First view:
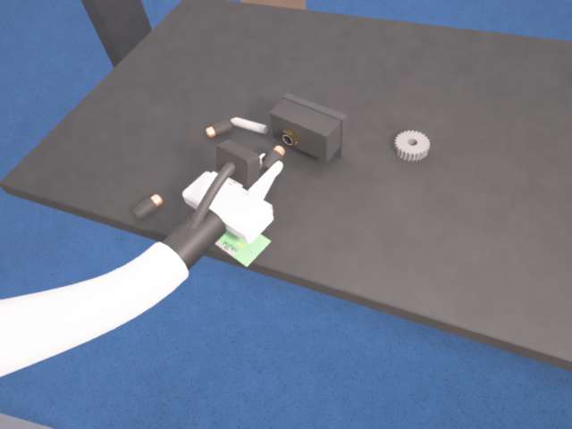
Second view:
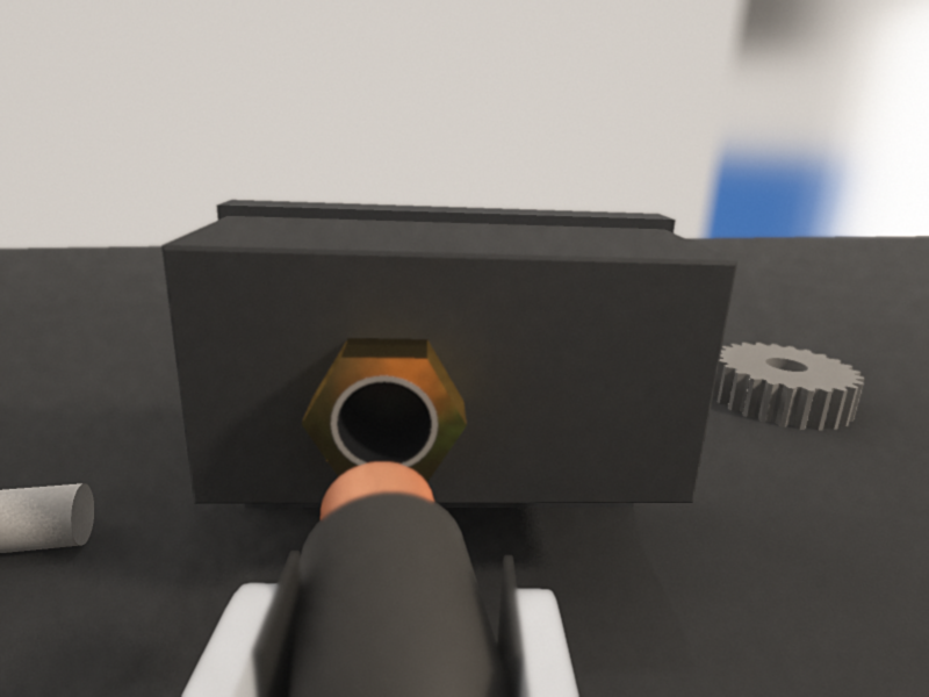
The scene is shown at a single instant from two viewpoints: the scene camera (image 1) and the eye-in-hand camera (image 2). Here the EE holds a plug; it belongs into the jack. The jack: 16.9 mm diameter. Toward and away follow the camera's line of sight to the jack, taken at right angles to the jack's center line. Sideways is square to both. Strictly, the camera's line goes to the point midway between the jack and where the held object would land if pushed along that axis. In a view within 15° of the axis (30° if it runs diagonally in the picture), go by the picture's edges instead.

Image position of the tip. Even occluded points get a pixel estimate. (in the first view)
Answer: (280, 149)

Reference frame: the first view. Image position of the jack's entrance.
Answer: (287, 139)

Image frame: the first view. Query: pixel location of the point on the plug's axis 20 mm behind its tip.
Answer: (274, 157)

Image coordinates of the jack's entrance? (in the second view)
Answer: (384, 424)

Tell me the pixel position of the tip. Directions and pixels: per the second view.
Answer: (377, 502)

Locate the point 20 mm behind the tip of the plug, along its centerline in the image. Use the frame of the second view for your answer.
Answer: (388, 594)

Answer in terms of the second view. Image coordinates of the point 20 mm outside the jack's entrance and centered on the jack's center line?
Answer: (375, 485)

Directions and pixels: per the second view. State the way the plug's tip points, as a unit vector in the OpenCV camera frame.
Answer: [-0.20, -0.33, 0.92]

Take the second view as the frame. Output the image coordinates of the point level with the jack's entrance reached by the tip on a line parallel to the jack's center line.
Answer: (385, 441)

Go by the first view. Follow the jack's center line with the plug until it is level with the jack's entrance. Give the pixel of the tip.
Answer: (287, 141)

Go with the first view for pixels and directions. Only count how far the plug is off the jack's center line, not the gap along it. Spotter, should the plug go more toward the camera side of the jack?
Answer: Yes

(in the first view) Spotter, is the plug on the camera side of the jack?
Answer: No

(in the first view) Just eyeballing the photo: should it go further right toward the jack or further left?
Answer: It should go further left.

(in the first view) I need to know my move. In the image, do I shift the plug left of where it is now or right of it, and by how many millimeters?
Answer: Left of it, 2.0 mm

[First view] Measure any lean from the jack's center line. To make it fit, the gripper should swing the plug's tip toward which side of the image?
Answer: Right

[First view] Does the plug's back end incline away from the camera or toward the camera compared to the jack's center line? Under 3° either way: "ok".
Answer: toward

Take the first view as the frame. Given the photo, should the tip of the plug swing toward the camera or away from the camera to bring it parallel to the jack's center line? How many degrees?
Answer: 4.7° toward
